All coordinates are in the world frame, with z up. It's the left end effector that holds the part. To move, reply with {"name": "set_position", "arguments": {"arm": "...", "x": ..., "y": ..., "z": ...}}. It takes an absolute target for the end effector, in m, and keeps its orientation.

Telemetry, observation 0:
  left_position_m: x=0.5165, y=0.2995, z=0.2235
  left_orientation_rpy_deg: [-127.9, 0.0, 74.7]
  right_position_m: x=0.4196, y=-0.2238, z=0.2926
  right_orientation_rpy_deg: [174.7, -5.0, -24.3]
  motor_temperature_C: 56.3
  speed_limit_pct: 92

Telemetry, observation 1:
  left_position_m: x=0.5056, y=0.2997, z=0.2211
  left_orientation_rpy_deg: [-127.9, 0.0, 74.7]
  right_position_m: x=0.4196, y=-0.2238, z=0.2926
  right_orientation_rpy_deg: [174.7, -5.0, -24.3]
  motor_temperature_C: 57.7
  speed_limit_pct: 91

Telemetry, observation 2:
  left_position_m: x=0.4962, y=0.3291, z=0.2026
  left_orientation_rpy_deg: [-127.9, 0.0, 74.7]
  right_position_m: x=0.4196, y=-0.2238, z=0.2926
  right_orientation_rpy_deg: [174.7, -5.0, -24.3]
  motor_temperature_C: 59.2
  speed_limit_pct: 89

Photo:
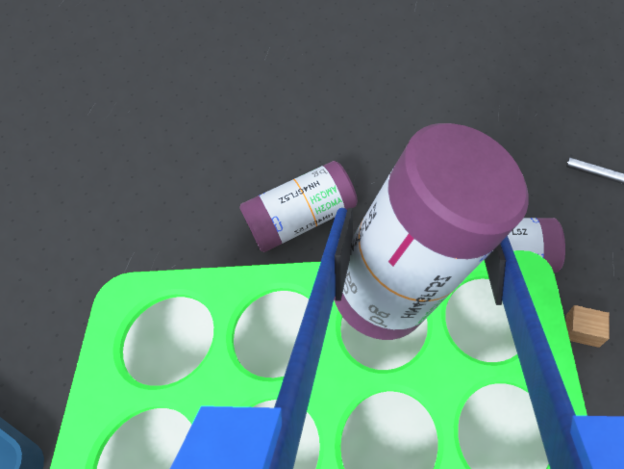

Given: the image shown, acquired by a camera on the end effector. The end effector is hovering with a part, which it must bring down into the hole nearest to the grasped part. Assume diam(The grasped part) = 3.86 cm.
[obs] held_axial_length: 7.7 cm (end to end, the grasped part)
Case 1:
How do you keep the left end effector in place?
{"name": "set_position", "arguments": {"arm": "left", "x": 0.4962, "y": 0.3291, "z": 0.2026}}
